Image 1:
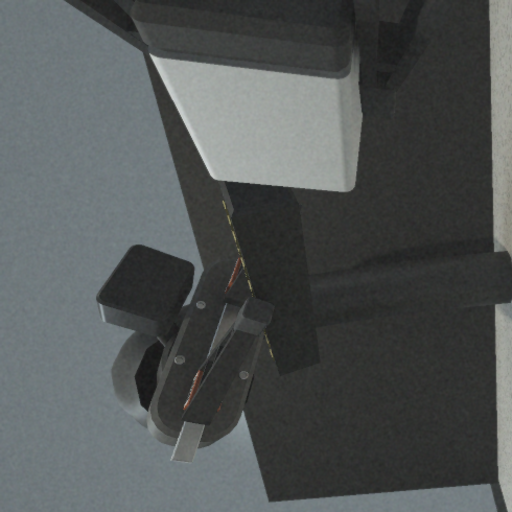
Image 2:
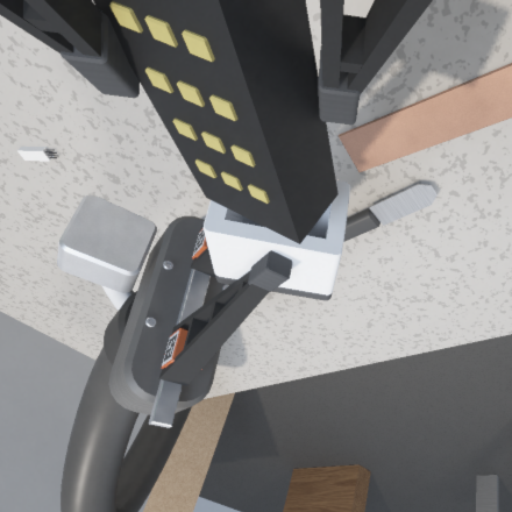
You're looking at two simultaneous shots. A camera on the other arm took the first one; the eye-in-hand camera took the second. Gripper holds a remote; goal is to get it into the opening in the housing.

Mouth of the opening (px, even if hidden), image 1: [296, 115]
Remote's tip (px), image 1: [252, 174]
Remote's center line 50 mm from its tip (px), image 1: [276, 281]
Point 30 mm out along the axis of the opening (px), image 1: [311, 192]
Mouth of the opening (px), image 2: [281, 205]
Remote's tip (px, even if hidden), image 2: [272, 199]
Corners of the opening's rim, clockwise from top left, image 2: [236, 171], [333, 191], [326, 239], [224, 219]
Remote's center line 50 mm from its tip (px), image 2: [205, 16]
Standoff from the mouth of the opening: 24 mm
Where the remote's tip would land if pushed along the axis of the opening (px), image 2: [273, 246]
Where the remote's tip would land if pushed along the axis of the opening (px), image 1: [227, 107]
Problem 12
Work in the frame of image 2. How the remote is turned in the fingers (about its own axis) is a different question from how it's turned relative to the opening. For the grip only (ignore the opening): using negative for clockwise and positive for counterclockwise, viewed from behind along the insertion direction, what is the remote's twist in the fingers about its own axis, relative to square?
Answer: -29°
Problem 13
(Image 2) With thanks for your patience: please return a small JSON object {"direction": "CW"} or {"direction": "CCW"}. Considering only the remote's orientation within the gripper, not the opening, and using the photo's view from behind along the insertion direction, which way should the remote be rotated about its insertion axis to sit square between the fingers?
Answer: {"direction": "CCW"}
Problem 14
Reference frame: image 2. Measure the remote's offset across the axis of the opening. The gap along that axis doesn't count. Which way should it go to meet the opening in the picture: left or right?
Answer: Right
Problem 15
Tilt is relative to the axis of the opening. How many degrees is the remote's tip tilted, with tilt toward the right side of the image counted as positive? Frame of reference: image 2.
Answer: 14°
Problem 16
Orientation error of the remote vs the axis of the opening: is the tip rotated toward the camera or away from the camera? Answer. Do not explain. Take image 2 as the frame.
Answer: Toward
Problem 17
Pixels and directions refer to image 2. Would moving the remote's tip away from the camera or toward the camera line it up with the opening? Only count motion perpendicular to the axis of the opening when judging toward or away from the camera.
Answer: Away
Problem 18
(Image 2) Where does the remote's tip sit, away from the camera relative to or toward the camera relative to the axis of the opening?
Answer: Toward
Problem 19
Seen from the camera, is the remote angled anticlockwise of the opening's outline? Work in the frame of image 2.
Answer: No
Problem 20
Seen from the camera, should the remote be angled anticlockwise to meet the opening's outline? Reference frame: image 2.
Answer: Yes
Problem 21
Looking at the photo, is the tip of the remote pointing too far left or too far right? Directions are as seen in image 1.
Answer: It's pointing too far right.
